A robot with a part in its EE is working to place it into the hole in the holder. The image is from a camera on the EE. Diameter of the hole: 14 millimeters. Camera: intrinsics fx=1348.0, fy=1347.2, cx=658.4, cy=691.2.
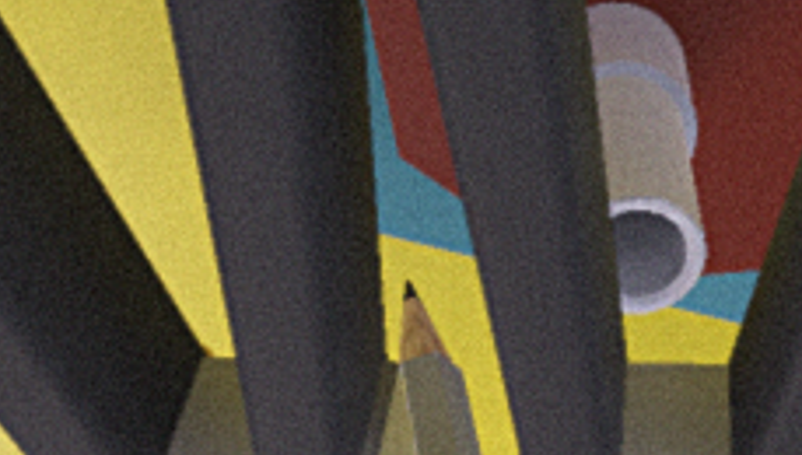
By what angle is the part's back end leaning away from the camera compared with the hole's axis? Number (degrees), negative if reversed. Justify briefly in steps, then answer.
If it were straight, the part would be seen about 36° from end-on
It's seen about 38° from end-on
Its back end leans 38 - 36 = 2° away from the camera, so its leading end points toward the camera
=> 2
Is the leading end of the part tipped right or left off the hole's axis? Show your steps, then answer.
Leading end at [408, 282]
30 mm back along its center line: [439, 437]
If it were straight, that would be at [402, 432]
The difference has a component of 36.4 px right
At about 8.15 px/mm, that's 36.4 / 8.15 = 4.5 mm
Its back end leans asin(4.5 / 30) = 9° that way, so its leading end points left
=> Left
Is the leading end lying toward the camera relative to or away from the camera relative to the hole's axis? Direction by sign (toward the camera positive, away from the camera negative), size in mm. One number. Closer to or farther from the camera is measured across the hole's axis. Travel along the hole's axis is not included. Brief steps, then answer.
Leading end at [408, 282], hole at [637, 258]
Gap along the axis ≈ 0.2 mm
Pushed straight in, it lands at [408, 281]
Its miss has a component of 18.8 px away from the camera
Scale that way ≈ 6.22 px/mm
Offset = 18.8 / 6.22 = 3.0 mm
=> -3.0
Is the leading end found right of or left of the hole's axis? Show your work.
Leading end at [408, 282], hole at [637, 258]
Gap along the axis ≈ 0.2 mm
Pushed straight in, it lands at [408, 281]
Its miss has a component of 230.4 px left
Scale that way ≈ 7.33 px/mm
Offset = 230.4 / 7.33 = 31.4 mm
=> Left
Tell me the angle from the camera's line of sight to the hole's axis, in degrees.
36°
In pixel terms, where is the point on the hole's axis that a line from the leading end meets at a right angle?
[637, 259]
